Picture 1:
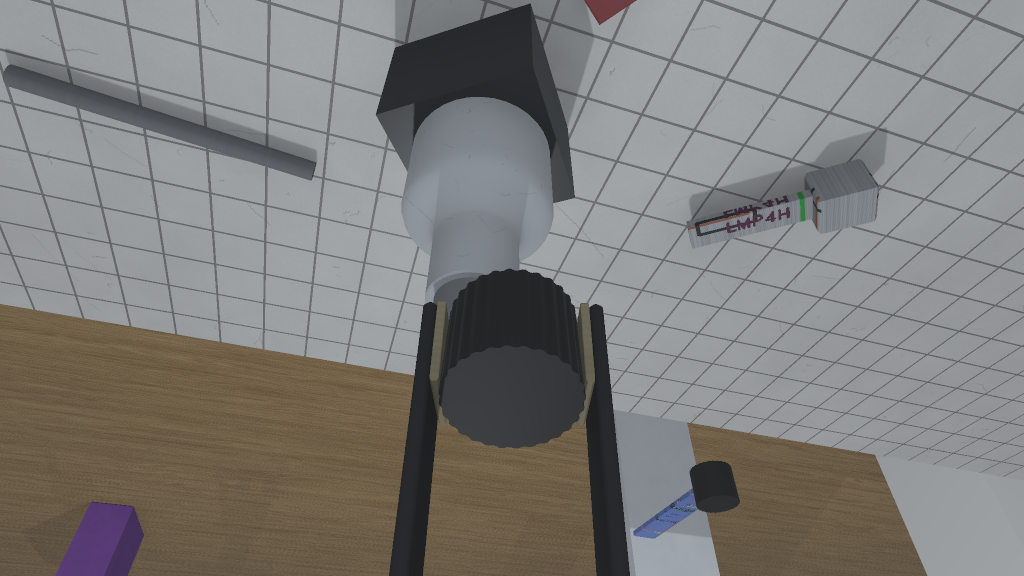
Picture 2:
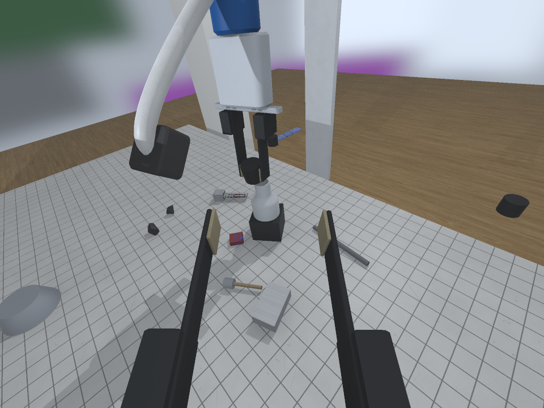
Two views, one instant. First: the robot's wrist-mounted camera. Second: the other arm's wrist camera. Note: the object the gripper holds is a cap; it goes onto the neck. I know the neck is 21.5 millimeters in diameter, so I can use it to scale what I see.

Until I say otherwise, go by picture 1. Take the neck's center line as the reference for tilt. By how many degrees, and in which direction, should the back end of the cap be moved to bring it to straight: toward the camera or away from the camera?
11°, away from the camera

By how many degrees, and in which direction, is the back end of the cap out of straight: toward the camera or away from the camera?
11°, toward the camera

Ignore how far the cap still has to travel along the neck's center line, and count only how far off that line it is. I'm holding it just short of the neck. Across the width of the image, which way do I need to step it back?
To the left.

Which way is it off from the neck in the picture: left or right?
Right

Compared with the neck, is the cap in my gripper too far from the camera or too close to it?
It's too close to the camera.
